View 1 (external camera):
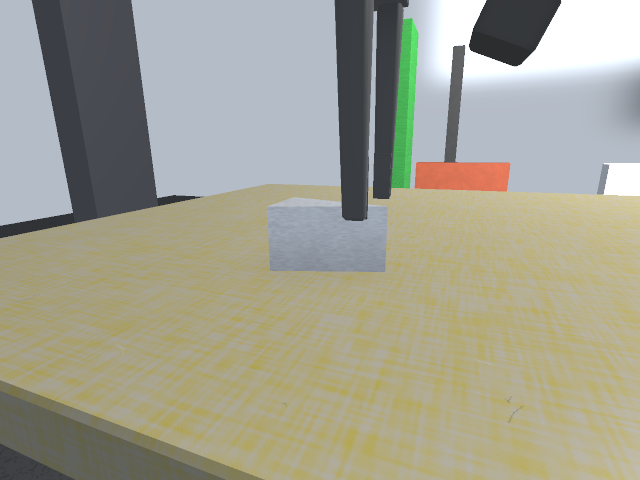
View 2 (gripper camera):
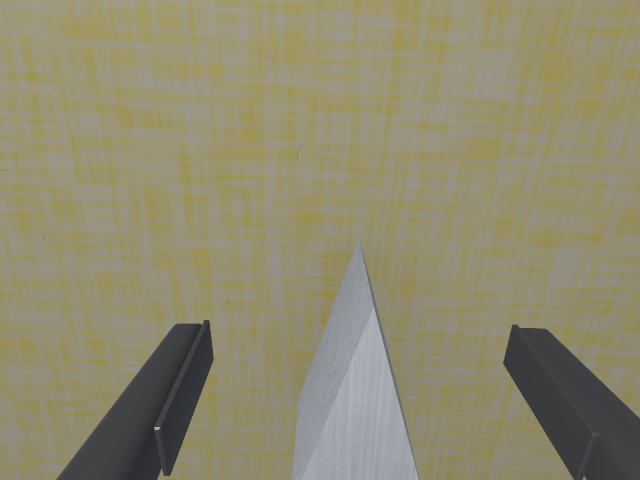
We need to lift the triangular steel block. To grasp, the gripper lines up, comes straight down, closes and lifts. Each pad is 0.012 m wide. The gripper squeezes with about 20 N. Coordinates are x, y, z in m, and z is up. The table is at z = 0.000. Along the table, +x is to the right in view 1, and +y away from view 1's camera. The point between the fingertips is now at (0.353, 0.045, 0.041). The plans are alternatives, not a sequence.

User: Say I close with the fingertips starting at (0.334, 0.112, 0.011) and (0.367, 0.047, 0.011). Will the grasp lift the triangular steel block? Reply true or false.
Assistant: false

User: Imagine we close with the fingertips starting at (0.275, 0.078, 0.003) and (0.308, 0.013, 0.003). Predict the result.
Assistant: It slips out as the fingers close.

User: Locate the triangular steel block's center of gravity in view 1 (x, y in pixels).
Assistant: (314, 234)
